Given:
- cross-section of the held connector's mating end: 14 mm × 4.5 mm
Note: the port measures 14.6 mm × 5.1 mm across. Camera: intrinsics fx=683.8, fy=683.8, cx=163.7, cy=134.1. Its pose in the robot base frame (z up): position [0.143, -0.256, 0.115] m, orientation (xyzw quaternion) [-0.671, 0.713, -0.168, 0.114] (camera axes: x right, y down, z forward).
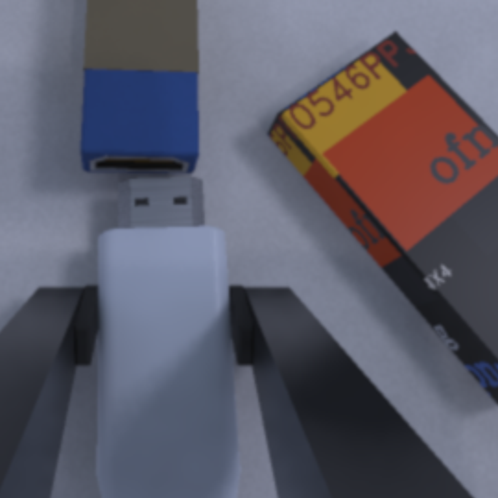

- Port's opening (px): [139, 164]
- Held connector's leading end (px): [160, 180]
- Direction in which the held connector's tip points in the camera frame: [-0.03, -0.92, 0.39]
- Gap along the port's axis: 2 mm
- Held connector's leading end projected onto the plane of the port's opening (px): [160, 169]
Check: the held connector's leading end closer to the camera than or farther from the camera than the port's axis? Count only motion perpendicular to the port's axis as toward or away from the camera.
Farther
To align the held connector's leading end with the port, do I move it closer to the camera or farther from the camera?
Closer
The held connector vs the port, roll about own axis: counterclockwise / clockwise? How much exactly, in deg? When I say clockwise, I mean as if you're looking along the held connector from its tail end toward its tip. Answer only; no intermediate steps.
3.6 deg counterclockwise
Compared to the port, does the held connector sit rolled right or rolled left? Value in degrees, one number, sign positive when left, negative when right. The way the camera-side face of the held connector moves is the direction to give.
3.6
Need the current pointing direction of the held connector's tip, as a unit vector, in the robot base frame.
[1.00, -0.04, 0.00]
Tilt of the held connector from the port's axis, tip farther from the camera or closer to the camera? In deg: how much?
0.0 deg
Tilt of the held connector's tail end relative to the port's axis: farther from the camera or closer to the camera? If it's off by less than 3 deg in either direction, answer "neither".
neither
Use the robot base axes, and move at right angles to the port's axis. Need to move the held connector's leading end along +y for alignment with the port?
Yes
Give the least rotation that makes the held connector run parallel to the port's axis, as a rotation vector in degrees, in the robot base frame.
[0, 0, -2]
